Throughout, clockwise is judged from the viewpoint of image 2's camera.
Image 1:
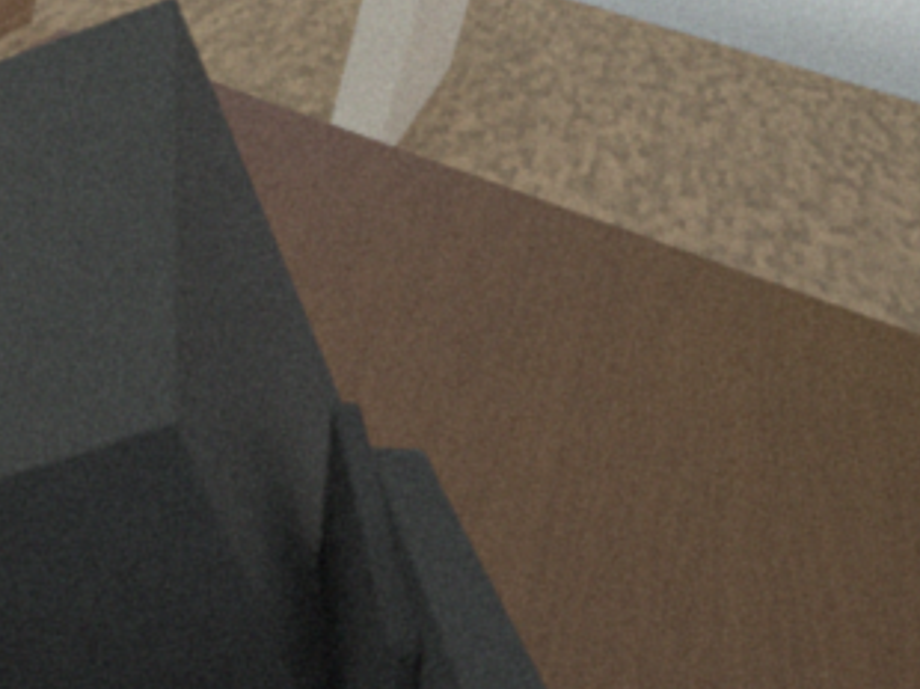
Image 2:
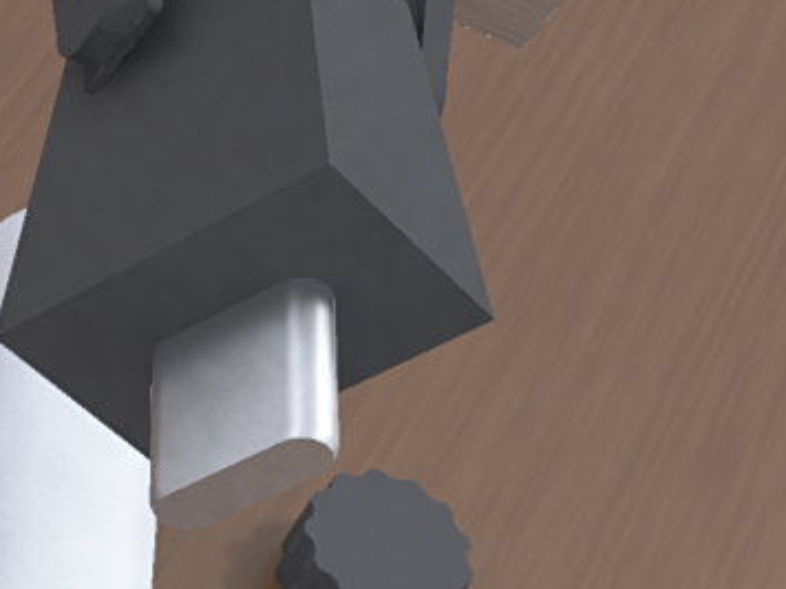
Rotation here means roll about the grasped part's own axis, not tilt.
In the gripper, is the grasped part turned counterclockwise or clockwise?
Clockwise

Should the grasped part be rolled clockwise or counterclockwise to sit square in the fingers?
Counterclockwise

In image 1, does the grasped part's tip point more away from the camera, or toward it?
Away
